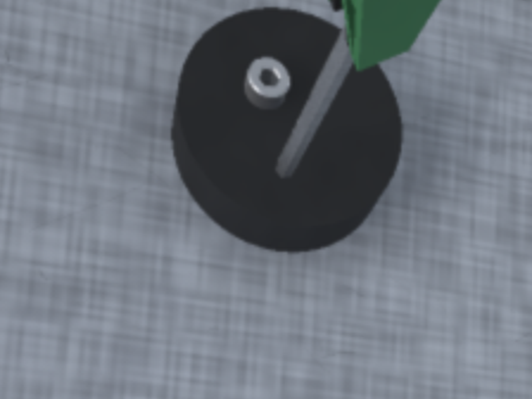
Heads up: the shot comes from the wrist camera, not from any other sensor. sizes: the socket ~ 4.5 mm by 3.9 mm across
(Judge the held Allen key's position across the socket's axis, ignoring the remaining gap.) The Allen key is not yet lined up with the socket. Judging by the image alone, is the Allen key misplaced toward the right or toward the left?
Toward the right

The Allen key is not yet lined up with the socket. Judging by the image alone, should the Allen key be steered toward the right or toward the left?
Toward the left

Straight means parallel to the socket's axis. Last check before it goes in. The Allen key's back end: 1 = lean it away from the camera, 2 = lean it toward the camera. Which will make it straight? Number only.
1

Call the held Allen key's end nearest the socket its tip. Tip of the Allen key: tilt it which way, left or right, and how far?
2° to the right

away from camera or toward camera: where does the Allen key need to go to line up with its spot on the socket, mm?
away from camera, 19.4 mm

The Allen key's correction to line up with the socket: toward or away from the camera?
Away
